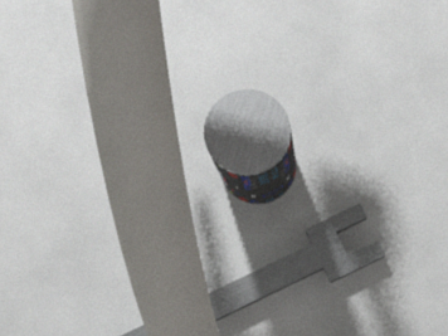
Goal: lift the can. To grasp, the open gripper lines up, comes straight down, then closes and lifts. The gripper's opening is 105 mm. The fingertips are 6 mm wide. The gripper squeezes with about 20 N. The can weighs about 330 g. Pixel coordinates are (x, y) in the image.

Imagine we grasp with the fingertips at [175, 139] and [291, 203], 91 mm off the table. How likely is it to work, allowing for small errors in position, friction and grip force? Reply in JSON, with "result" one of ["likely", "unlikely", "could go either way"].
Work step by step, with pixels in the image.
Way in: clear.
The fingers overlap it by 31 mm from their tips.
They meet a corner or a slope.
That's too steep for friction to hold.
Answer: {"result": "unlikely"}
